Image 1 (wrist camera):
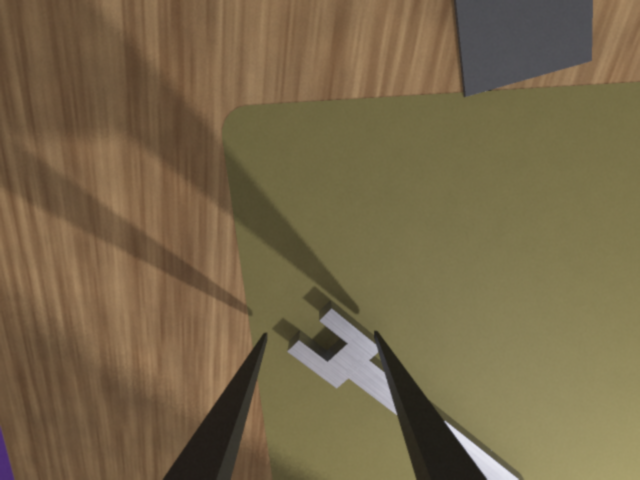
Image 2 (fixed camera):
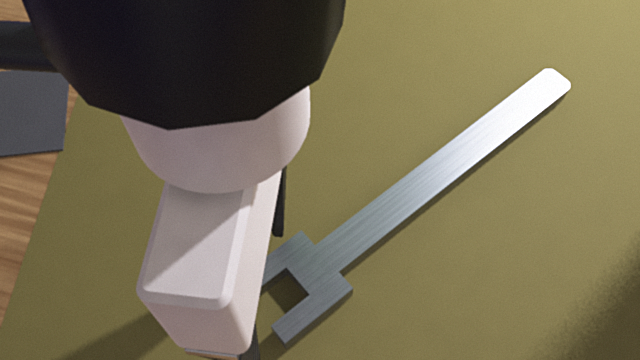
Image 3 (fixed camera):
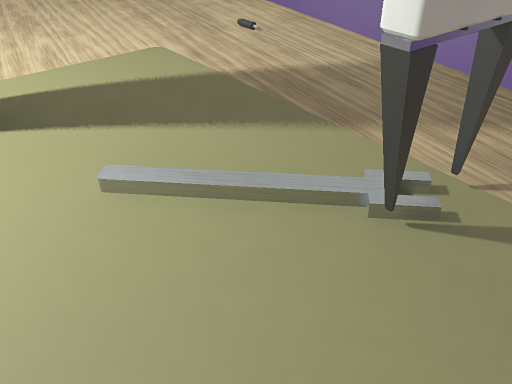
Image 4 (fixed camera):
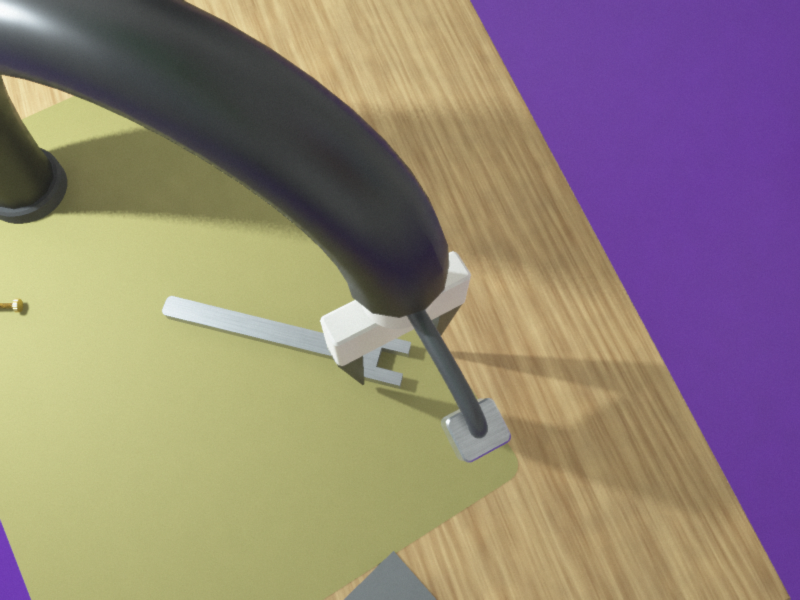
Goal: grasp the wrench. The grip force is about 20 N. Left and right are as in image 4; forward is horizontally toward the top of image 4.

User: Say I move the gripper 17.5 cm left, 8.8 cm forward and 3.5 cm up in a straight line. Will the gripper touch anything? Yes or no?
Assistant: No
